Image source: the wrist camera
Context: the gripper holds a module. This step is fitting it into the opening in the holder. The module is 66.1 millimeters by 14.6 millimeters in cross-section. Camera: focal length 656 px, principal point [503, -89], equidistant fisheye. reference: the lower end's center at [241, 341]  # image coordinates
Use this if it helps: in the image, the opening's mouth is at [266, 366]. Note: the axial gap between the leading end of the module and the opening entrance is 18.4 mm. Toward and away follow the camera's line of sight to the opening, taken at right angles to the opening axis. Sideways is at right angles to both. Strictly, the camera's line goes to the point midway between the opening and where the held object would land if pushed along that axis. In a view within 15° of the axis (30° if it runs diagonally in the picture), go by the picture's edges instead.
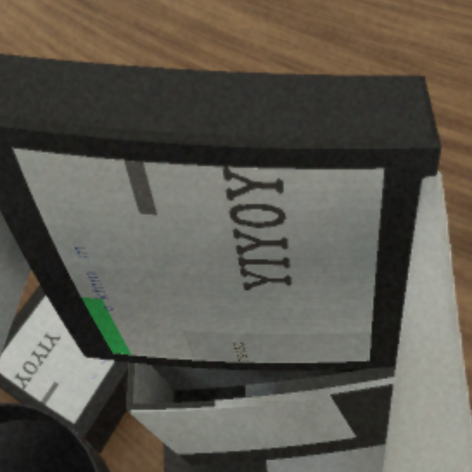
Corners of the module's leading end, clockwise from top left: [98, 306], [390, 314], [398, 364], [91, 355]
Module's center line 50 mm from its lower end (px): [207, 195]
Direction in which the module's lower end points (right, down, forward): [-0.17, 0.90, 0.41]
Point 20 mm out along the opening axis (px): [239, 324]
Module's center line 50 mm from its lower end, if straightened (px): [149, 185]
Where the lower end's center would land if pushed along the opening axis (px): [267, 378]
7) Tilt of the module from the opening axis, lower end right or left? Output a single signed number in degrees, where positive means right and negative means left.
-9
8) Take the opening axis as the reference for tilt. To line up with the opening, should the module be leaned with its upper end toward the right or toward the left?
Its upper end should be leaned toward the left.
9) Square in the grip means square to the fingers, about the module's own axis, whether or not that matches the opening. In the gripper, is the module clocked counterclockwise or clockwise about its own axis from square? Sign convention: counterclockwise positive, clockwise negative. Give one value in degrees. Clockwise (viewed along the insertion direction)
14
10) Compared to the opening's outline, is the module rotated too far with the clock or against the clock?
with
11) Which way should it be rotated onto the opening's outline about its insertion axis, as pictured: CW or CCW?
CCW
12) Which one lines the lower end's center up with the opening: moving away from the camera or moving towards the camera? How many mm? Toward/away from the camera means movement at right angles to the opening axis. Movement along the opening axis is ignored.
Away, 3 mm
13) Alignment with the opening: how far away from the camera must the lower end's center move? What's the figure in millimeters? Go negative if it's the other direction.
3
